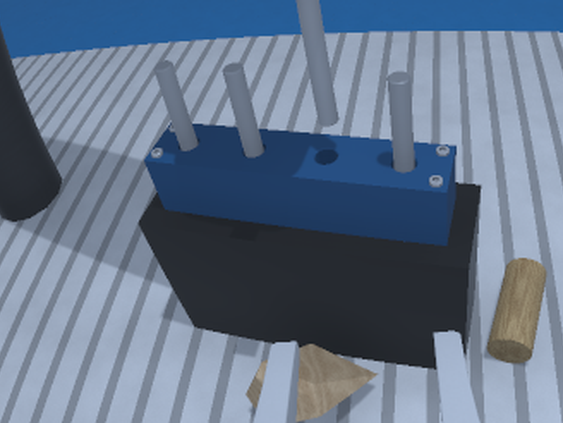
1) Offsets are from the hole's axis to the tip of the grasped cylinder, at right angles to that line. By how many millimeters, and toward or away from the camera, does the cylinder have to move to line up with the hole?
4.0 mm toward the camera.
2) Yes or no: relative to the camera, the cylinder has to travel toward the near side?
Yes
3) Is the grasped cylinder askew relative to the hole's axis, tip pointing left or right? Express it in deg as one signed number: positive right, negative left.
1
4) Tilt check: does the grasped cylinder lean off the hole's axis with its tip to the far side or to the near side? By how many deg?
near side, 10°
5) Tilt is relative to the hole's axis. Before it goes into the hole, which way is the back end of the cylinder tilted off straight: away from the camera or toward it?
The back end is tilted 10° away from the camera.
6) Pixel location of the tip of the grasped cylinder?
(328, 122)
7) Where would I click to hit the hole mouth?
(325, 155)
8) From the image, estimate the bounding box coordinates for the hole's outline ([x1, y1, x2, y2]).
[314, 148, 337, 163]
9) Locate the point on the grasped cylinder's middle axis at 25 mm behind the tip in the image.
(319, 71)
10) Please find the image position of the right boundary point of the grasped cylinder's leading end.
(337, 120)
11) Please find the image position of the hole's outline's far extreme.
(324, 148)
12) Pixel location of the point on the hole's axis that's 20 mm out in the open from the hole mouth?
(319, 121)
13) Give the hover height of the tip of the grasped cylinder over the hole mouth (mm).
15.8 mm
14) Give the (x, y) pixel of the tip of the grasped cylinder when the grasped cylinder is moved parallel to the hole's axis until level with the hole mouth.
(333, 148)
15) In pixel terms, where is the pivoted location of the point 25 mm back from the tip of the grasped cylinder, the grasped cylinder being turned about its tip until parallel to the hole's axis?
(321, 75)
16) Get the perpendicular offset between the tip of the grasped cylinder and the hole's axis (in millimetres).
5.6 mm
